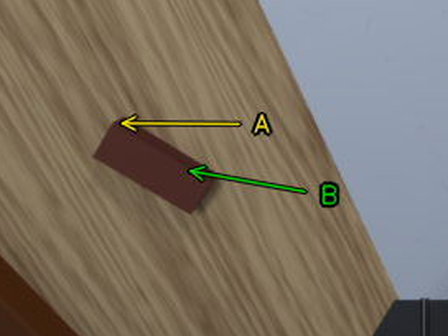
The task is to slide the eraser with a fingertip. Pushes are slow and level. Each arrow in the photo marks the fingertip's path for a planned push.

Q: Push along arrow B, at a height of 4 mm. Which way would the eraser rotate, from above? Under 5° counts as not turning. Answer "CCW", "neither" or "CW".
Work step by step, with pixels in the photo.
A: The push goes from (305, 191) to (190, 171).
In the photo, it goes mostly left.
The center of mass is at (157, 166).
The push's line passes through the center of mass.
Pushing left, through the center of mass, slides it with almost no turn.
Answer: neither
